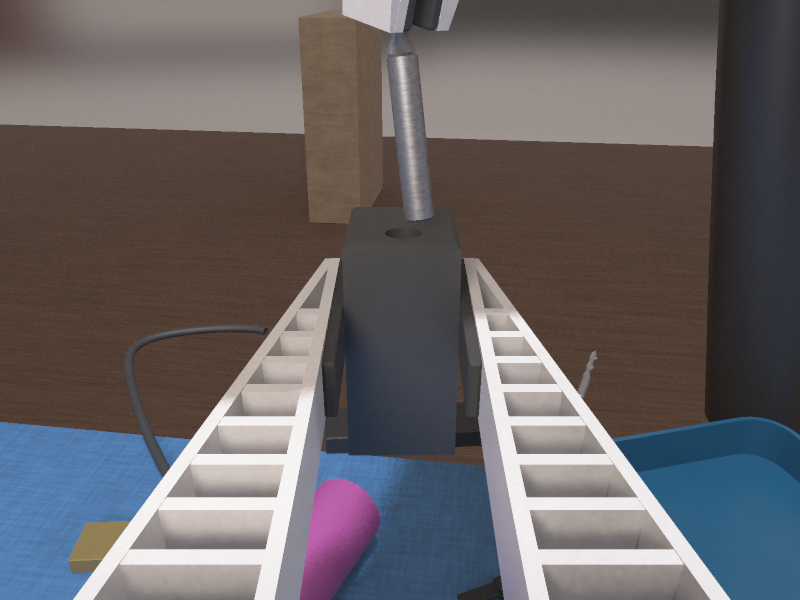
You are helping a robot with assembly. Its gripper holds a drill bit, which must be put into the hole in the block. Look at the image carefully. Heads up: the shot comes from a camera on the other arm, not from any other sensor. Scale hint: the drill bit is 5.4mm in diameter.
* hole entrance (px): [403, 233]
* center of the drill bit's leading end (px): [419, 220]
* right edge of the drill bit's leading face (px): [431, 218]
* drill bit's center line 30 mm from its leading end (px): [400, 46]
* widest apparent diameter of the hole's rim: 36 px
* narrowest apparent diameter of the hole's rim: 11 px
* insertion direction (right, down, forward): [0.00, 0.93, 0.38]
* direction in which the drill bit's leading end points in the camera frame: [0.11, 0.95, 0.28]
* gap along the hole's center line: 3.4 mm
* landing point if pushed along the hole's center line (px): [419, 237]
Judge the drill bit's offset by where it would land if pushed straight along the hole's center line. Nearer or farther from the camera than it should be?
nearer
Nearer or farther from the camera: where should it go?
farther
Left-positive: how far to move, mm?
3.0 mm
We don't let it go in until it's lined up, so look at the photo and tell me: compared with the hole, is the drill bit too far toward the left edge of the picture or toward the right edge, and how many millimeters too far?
Toward the right edge, 3.0 mm
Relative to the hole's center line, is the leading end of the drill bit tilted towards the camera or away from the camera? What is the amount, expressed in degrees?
towards, 6°
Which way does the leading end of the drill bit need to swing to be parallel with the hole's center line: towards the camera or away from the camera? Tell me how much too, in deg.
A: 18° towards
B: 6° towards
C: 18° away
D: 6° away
D
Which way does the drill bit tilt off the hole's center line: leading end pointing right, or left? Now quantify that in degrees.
right, 7°
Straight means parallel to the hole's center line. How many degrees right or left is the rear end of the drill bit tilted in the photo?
7° left.
